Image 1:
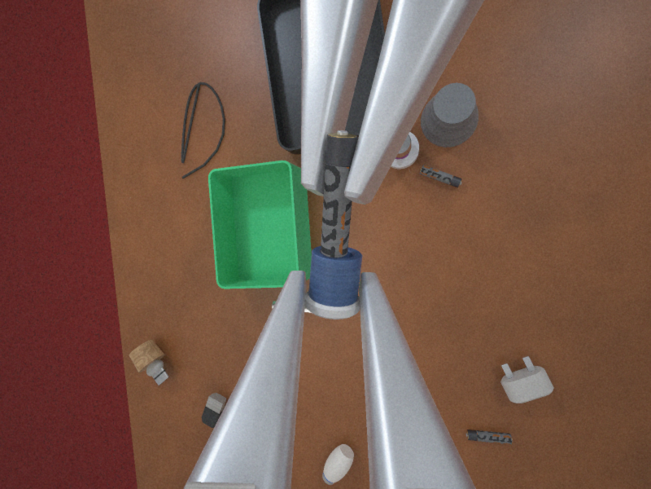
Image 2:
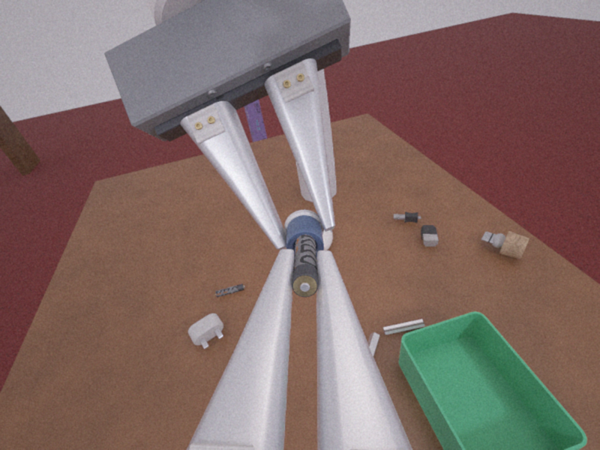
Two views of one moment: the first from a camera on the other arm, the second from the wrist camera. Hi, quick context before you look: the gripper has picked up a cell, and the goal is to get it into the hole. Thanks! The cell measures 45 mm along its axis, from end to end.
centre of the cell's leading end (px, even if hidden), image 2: [305, 243]
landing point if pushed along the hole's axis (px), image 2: [305, 242]
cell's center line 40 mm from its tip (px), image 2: [305, 281]
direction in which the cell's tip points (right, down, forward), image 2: [0.02, -0.33, 0.94]
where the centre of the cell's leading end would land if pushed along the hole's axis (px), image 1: [333, 254]
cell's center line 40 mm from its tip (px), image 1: [341, 147]
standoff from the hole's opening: 0.9 mm
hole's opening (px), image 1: [337, 252]
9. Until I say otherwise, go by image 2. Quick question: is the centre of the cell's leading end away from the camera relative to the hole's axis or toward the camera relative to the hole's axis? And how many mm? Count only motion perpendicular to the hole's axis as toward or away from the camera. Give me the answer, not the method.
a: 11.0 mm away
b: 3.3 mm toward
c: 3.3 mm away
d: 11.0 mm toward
b
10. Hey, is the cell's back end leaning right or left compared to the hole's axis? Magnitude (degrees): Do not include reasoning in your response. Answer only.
left, 2 degrees
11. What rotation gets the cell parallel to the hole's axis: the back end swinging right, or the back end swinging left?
right
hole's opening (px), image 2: [305, 247]
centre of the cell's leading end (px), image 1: [334, 252]
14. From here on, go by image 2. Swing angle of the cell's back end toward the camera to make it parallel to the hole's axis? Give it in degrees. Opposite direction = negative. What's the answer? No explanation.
-9
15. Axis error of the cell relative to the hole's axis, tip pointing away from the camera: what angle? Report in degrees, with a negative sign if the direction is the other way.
9
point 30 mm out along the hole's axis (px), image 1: [344, 176]
